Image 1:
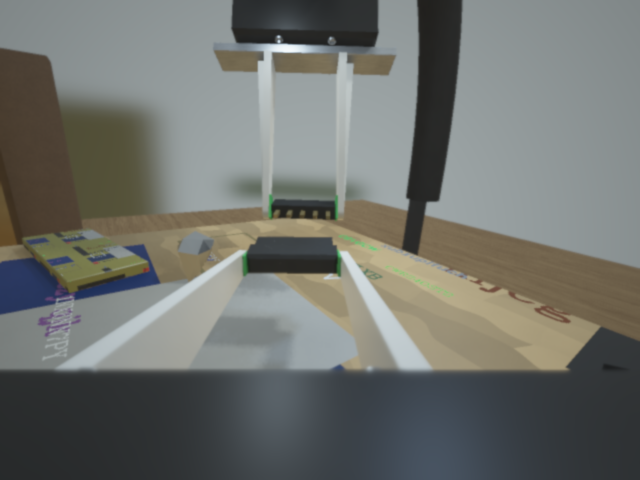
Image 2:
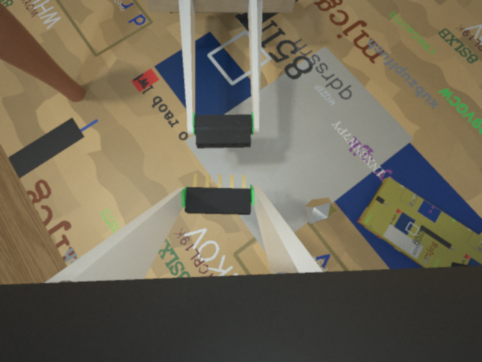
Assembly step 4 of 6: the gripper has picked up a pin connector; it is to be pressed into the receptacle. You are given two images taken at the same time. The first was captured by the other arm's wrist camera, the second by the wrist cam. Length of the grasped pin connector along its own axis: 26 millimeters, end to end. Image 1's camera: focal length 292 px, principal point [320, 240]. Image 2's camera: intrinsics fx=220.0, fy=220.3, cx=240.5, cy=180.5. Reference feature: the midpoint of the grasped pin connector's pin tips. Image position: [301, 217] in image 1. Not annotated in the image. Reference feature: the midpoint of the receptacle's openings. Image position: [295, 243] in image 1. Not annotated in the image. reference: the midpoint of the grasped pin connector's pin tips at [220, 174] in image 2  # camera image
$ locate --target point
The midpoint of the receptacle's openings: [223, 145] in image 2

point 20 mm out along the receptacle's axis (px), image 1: [297, 228]
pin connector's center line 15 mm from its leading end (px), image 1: [303, 210]
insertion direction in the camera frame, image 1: [0.02, 0.43, -0.90]
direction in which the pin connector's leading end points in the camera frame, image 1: [-0.03, 0.37, -0.93]
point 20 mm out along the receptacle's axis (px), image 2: [224, 171]
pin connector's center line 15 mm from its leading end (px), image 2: [219, 197]
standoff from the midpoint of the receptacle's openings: 24.9 mm
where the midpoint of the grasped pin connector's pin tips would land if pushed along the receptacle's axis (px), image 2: [219, 141]
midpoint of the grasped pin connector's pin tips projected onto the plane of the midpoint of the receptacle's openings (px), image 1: [299, 234]
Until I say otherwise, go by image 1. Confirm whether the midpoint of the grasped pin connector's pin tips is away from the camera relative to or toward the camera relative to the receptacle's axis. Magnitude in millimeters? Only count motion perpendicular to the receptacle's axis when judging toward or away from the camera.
5.7 mm toward
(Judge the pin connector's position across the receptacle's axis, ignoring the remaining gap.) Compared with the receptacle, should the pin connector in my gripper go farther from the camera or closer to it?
It should go farther from the camera.
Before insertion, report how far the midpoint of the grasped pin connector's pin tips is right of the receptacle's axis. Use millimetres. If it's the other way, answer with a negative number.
1.7
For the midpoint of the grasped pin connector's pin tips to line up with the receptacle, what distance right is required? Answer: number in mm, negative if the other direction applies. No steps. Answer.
-1.7
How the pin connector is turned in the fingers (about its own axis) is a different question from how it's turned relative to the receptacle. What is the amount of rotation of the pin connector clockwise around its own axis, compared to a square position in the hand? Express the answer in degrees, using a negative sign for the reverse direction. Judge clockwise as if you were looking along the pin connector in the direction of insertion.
0
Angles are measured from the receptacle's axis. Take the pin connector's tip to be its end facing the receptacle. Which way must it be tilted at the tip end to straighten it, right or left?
right
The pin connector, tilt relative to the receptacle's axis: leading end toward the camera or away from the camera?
toward
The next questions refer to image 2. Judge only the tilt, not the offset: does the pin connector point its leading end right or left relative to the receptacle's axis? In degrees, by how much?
3 deg right
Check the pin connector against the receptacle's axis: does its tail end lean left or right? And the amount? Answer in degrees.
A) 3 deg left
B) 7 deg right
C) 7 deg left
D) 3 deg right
A
